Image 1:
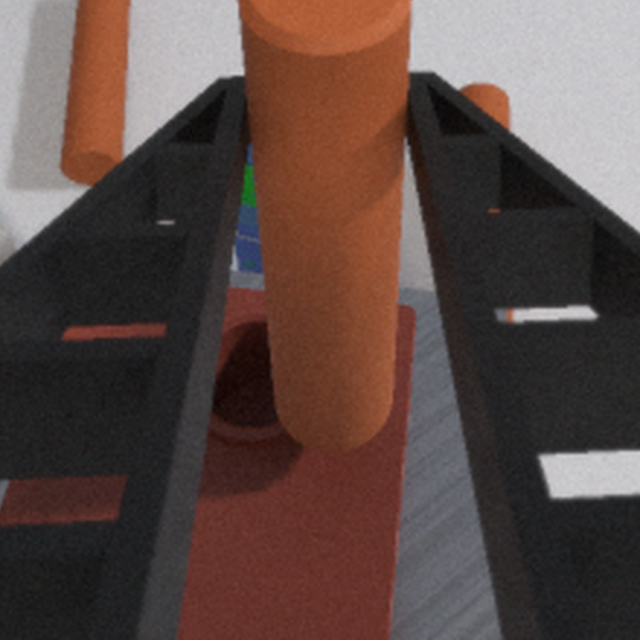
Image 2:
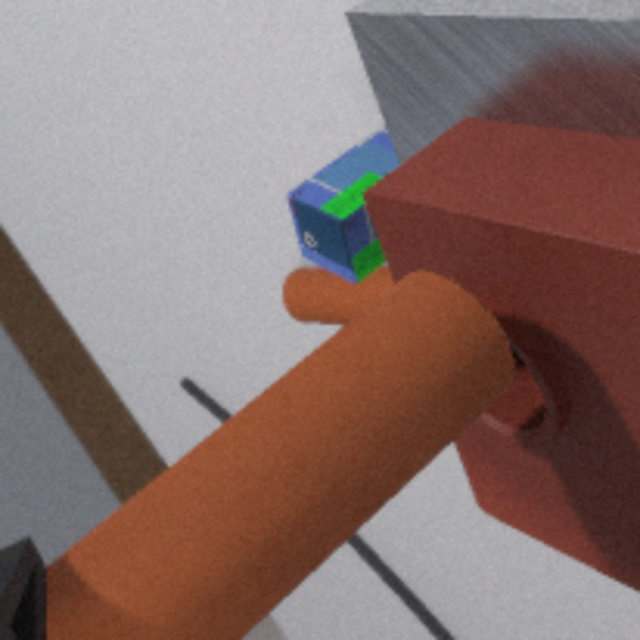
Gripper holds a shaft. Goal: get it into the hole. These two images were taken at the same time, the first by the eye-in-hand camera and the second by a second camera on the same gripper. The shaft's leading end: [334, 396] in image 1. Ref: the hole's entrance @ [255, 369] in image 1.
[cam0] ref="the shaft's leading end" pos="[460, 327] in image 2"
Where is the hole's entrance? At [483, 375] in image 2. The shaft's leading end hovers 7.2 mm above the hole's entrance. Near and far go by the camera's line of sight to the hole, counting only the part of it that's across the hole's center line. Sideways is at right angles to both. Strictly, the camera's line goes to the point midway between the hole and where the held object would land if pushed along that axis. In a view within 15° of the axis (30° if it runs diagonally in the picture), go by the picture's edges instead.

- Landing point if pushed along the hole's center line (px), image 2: [489, 302]
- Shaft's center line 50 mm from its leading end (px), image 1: [330, 239]
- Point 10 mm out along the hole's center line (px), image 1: [253, 342]
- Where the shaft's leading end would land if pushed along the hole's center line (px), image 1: [334, 415]
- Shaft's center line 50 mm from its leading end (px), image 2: [229, 527]
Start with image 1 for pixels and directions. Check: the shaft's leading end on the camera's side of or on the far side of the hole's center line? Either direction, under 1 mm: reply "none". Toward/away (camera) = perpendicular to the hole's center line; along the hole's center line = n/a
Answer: Camera's side
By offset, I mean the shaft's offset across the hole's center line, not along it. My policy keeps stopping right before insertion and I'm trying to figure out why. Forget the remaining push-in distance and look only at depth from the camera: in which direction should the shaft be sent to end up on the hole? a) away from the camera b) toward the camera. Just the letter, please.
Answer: a
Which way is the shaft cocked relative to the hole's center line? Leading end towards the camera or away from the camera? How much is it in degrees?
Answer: 0 degrees
